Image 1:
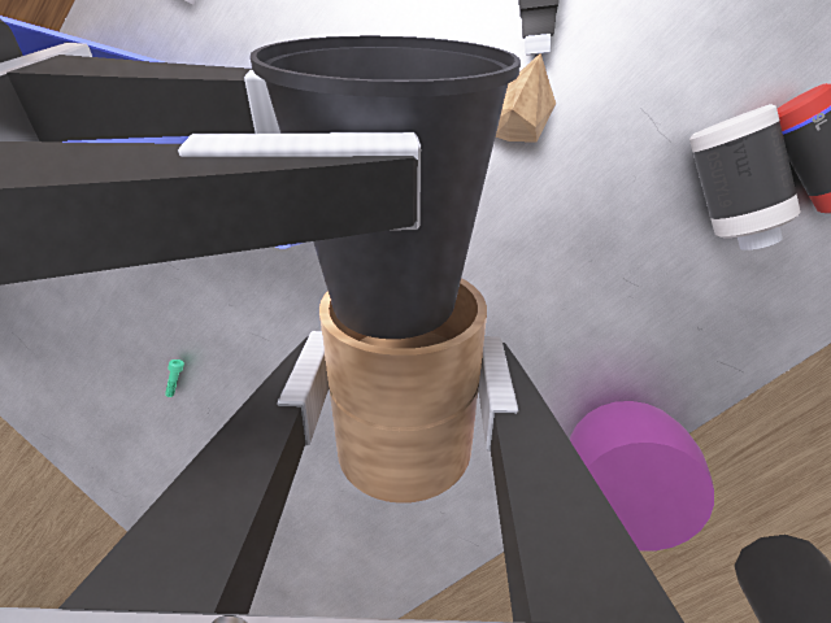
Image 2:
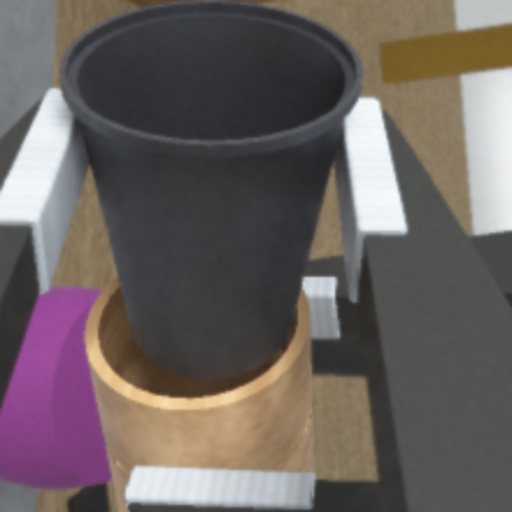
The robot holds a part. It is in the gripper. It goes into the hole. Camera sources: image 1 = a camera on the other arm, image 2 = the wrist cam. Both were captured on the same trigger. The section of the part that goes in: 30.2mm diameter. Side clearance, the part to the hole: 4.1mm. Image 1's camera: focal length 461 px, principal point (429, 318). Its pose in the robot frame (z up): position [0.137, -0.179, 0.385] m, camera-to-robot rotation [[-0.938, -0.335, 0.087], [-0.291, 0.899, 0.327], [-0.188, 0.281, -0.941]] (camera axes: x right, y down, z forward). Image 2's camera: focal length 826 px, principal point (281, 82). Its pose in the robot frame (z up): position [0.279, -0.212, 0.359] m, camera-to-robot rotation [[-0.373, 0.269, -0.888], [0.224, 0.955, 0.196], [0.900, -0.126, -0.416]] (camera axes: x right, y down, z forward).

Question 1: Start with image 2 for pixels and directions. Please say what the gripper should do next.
Tilt the part's back end 4 degrees left, pivoting on its tip. Move the part 3.1 mm away from the camera. Then push it straight in.
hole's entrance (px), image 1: (404, 303)
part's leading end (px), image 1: (394, 299)
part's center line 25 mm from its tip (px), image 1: (392, 206)
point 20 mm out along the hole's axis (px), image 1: (403, 231)
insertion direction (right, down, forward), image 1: [-0.03, 0.83, 0.56]
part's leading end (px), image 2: (212, 314)
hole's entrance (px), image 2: (198, 317)
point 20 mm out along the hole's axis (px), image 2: (189, 235)
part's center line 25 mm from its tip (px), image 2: (212, 208)
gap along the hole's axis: 3.1 mm
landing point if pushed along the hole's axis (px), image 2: (213, 326)
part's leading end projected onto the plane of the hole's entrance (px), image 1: (394, 310)

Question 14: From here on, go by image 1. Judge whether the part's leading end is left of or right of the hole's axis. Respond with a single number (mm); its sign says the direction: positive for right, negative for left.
-2.5

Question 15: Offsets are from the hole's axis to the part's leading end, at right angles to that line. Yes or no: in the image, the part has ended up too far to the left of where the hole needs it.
Yes
